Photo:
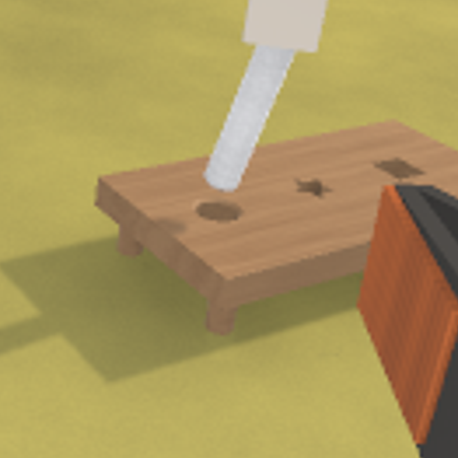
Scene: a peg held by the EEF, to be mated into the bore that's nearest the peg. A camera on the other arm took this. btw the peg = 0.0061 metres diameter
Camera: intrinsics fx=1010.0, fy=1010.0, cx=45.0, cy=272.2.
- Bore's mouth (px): [217, 209]
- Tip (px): [219, 183]
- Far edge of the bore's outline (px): [218, 199]
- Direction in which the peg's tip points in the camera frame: [-0.25, 0.78, 0.58]
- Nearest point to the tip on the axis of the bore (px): [222, 176]
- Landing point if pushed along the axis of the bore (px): [213, 216]

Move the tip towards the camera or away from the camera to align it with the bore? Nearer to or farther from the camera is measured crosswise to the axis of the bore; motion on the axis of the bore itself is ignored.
Away

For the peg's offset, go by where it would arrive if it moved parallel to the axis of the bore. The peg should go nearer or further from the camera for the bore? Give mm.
Further, 2.9 mm.

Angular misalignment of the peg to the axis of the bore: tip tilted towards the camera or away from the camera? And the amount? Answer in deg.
Away, 2.7°
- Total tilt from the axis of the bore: 11.6°
